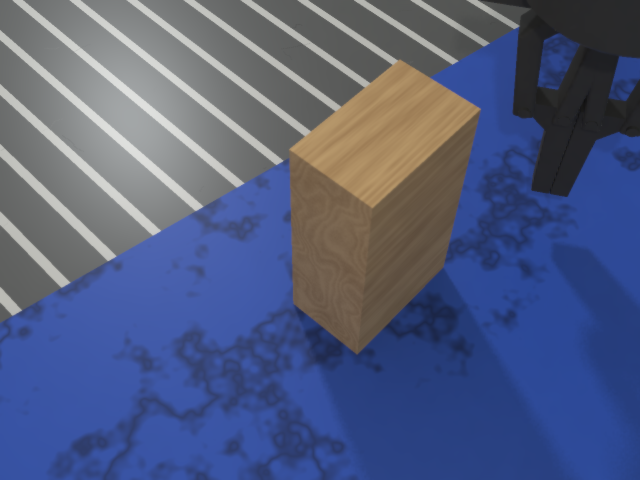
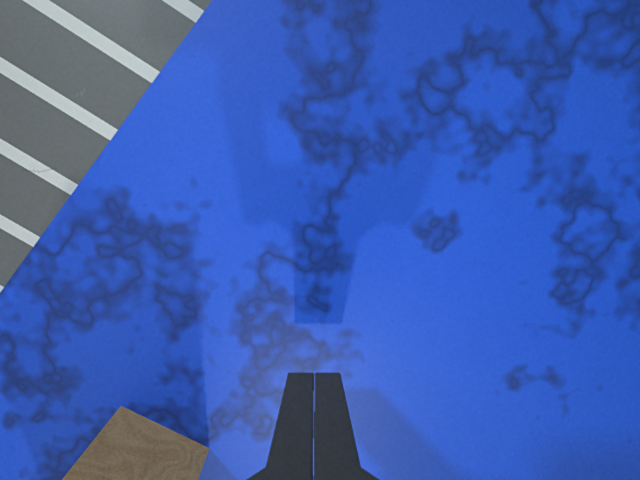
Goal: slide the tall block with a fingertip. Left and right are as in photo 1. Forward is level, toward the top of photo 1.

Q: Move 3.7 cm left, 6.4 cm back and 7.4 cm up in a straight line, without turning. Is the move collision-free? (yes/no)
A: yes
